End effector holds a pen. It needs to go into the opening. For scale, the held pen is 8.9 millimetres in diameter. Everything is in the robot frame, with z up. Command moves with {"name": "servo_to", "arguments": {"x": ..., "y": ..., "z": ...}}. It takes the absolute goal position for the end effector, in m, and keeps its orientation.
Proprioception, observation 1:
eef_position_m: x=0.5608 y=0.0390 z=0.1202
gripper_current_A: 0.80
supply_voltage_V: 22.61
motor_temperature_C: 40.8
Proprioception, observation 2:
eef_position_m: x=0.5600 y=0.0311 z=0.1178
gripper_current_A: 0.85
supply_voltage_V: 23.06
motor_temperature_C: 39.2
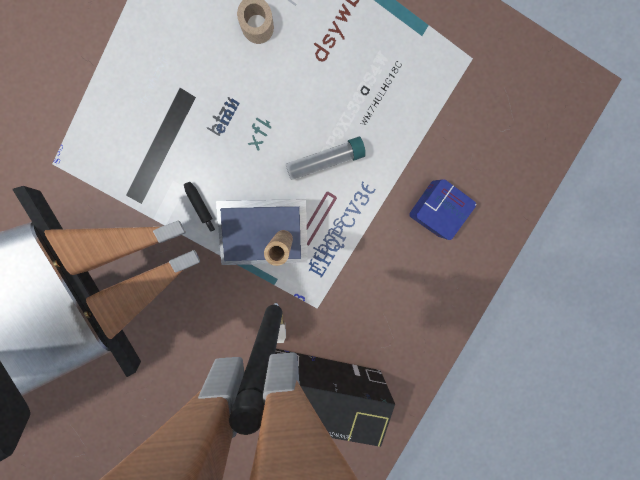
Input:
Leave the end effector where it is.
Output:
{"name": "servo_to", "arguments": {"x": 0.5600, "y": 0.0311, "z": 0.1178}}
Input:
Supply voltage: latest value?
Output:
23.06 V
